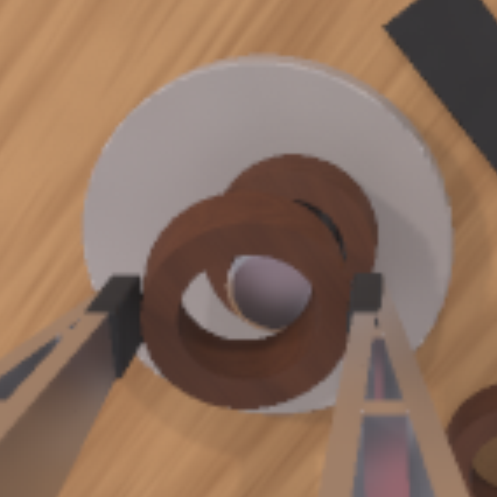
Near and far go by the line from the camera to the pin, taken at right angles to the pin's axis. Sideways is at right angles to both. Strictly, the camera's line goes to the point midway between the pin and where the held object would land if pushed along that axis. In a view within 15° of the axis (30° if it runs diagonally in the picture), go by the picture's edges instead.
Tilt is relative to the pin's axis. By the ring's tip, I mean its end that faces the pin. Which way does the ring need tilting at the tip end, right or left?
Right

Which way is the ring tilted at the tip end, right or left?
Left

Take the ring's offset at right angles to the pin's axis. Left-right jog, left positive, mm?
-5 mm

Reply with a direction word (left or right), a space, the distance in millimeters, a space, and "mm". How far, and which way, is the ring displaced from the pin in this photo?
left 5 mm

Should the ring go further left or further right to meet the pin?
right

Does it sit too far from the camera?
No.
